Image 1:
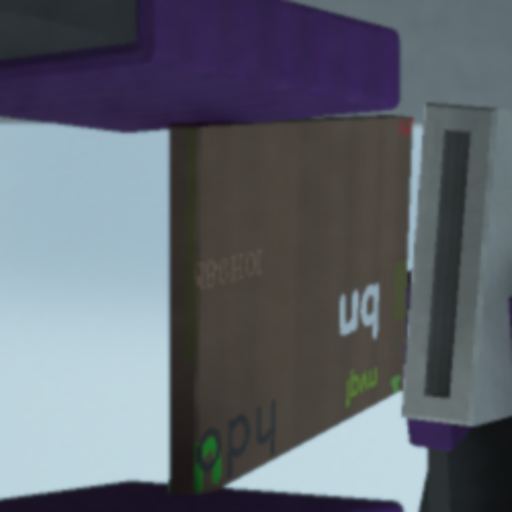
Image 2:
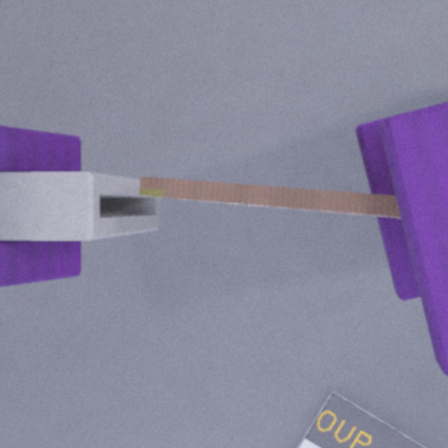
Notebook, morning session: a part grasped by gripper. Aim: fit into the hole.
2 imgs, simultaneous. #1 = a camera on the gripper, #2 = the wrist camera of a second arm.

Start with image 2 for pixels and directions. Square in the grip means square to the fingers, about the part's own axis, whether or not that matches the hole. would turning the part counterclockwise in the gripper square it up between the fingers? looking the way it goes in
yes

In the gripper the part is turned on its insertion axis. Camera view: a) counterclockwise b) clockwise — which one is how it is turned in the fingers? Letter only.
b

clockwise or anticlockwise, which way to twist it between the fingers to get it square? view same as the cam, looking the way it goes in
anticlockwise

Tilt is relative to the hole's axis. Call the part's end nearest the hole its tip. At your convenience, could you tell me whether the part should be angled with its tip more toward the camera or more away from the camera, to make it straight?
Toward

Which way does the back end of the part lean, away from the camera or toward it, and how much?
Toward the camera, 7.3 degrees.

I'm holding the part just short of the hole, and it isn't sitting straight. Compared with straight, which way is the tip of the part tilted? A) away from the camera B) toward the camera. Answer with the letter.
A

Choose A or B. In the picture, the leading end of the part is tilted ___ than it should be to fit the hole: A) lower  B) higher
B

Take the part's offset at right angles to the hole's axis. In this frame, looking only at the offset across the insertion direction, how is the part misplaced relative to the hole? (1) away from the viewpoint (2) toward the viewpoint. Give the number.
1

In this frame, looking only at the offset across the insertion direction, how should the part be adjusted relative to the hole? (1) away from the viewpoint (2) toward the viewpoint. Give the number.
2

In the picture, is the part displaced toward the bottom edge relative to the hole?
No

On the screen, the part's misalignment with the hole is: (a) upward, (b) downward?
(a) upward
